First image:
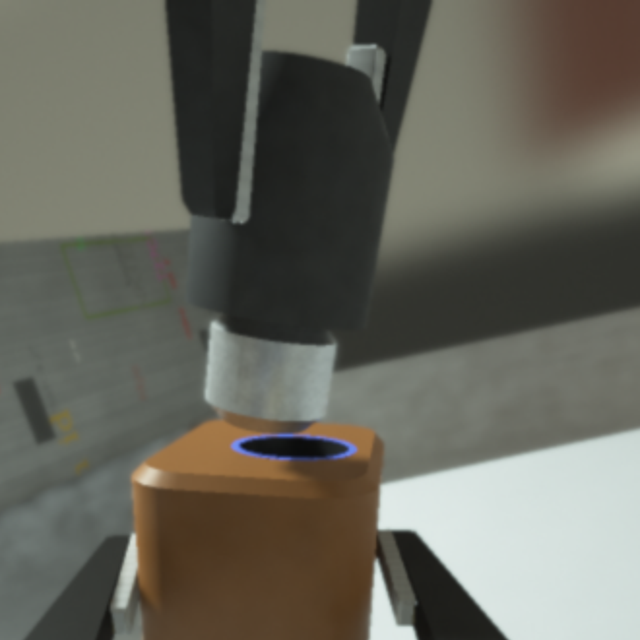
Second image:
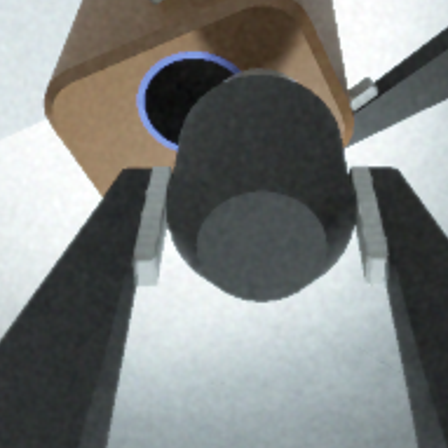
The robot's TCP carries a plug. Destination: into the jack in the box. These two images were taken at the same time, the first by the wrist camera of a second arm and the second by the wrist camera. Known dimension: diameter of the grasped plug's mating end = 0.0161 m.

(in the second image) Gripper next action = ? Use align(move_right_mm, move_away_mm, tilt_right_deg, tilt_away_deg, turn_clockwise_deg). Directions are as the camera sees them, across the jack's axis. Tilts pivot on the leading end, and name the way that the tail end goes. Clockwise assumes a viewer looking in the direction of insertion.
align(-10.0, 2.3, 1, 7, 0)
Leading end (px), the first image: [264, 422]
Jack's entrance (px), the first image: [294, 446]
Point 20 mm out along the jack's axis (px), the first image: [298, 303]
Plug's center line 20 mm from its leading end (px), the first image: [282, 261]
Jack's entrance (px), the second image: [196, 105]
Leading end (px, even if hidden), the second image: [260, 112]
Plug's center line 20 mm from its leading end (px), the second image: [261, 171]
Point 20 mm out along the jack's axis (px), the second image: [188, 176]
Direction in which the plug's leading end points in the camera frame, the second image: [-0.05, -0.50, 0.87]
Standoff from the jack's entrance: 0.50 cm
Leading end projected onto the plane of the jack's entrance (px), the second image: [260, 96]
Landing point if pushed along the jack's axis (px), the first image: [263, 459]
